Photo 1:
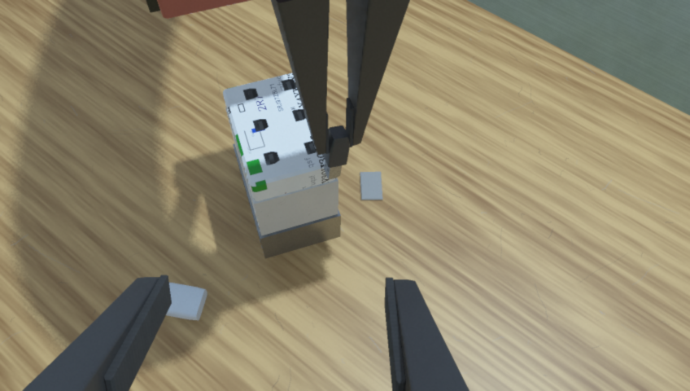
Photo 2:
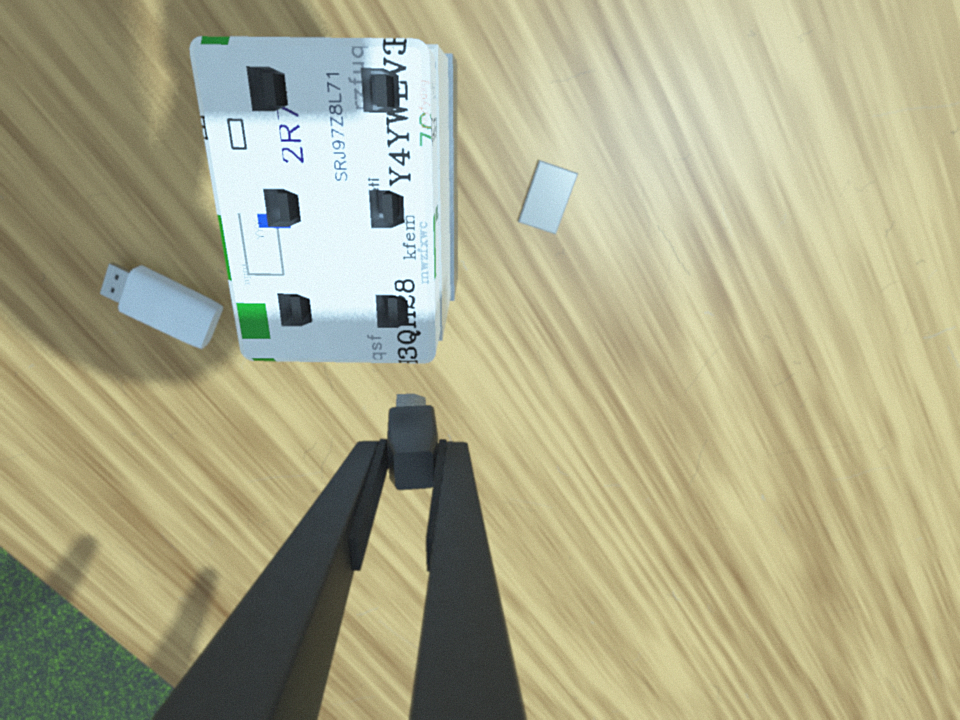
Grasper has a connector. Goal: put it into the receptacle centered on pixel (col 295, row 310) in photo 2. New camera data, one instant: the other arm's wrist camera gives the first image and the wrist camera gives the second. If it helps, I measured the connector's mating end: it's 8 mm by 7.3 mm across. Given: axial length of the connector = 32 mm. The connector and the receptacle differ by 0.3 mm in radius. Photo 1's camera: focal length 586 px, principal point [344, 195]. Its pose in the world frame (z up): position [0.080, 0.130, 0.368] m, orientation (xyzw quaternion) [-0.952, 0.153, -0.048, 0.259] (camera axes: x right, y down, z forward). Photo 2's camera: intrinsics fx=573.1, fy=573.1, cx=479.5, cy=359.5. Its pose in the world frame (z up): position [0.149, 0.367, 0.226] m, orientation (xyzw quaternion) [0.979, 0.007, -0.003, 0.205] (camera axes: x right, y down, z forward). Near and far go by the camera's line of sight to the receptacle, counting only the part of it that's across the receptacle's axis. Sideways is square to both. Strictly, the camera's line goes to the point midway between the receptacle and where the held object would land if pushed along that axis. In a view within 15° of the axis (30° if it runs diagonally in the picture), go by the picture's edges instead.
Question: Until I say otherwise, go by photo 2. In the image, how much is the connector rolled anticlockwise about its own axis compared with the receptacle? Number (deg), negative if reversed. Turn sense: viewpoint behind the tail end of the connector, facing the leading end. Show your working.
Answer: Across its leading end, its midline runs from [397, 408] to [425, 406]
Matched to the receptacle, that would run from [397, 408] to [425, 407]
So it's rolled about 0°
Final answer: 0
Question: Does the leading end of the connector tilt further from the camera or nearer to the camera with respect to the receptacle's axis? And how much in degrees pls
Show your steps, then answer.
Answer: Leading end at [411, 407]
30 mm back along its center line: [413, 465]
If it were straight, that would be at [394, 476]
The difference has a component of 17.7 px nearer to the camera
At about 4.11 px/mm, that's 17.7 / 4.11 = 4.3 mm
Its tail end leans asin(4.3 / 30) = 8° that way, so its leading end points further from the camera
Final answer: 8° further
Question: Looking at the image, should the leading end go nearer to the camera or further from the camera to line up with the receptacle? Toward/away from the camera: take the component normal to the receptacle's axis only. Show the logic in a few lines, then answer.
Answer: Photo 2: leading end at [411, 407], receptacle at [295, 310]
Photo 1: leading end at [332, 173], receptacle at [271, 157]
Let g be the gap along the axis, d the offset away from photo 2's camera, and s the offset to the right in photo 2
s ≈ 36.6 mm
In photo 2 it looks -0.6 mm out along the axis: 0.44 g + 0.86 d - 0.25 s = -0.6
In photo 1 it looks -13.6 mm out along the axis: 0.57 g - 0.76 d - 0.31 s = -13.6
Solving: g = 5.5 mm, d = 7.1 mm
Final answer: Nearer
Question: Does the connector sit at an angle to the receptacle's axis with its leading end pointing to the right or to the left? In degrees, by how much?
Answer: 4° left
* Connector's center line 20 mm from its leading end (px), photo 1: [336, 148]
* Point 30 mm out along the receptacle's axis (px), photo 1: [266, 125]
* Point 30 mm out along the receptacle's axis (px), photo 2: [249, 358]
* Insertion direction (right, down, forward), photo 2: [0.01, -0.40, 0.92]
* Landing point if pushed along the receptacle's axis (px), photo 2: [413, 397]
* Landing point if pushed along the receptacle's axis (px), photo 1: [332, 178]
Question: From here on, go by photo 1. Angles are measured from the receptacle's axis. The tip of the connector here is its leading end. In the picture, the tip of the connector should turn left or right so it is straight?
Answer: right
